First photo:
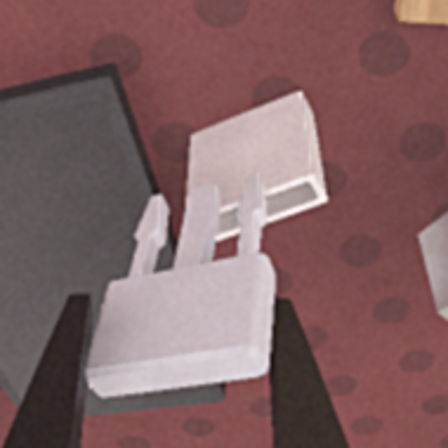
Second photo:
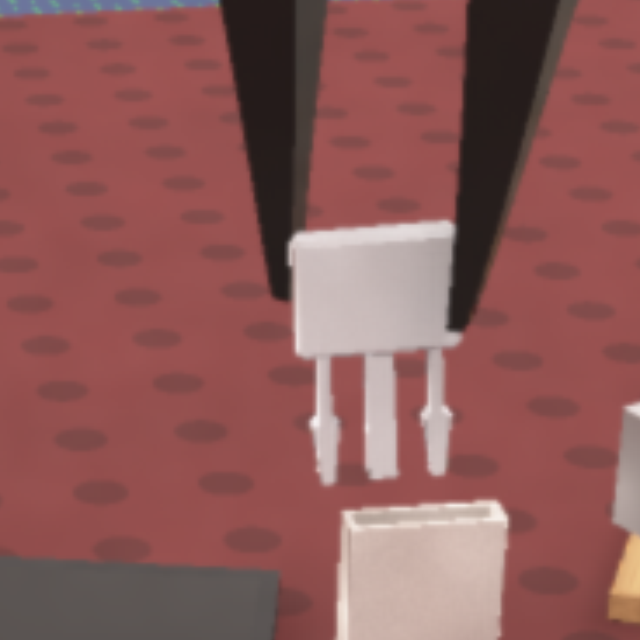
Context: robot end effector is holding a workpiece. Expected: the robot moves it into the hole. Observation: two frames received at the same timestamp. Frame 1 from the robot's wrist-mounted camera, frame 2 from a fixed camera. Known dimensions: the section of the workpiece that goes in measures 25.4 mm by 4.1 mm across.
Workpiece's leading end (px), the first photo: [206, 192]
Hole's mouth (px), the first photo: [255, 211]
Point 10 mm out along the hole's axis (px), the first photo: [256, 243]
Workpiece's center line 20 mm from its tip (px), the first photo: [193, 260]
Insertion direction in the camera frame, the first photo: [0.05, -0.72, 0.69]
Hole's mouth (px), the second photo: [424, 515]
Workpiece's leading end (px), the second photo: [382, 475]
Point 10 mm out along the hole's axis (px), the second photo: [427, 465]
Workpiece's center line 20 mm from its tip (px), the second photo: [378, 372]
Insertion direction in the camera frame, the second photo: [0.00, 0.88, 0.47]
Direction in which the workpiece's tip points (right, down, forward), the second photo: [0.08, 0.90, 0.43]
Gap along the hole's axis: 3.3 mm
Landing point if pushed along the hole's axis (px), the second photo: [381, 491]
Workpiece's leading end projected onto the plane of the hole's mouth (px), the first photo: [207, 182]
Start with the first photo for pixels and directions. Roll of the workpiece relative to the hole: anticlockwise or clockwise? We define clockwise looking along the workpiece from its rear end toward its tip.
Clockwise
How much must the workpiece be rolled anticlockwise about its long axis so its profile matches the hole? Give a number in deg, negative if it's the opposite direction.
7
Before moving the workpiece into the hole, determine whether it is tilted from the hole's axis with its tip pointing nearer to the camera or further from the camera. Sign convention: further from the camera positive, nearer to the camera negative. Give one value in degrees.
1
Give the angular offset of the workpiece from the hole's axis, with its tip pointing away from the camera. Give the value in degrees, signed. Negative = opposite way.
1
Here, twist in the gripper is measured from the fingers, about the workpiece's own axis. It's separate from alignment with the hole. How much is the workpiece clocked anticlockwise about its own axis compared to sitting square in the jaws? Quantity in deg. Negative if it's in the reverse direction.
23
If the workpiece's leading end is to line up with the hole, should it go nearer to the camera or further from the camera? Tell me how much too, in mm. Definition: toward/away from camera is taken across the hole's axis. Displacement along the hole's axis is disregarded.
Further, 7.4 mm
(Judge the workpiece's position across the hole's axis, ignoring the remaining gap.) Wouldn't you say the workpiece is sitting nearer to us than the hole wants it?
Yes
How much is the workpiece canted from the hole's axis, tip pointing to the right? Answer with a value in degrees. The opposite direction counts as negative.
5
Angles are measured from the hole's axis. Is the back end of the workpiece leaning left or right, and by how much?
Left, 5°
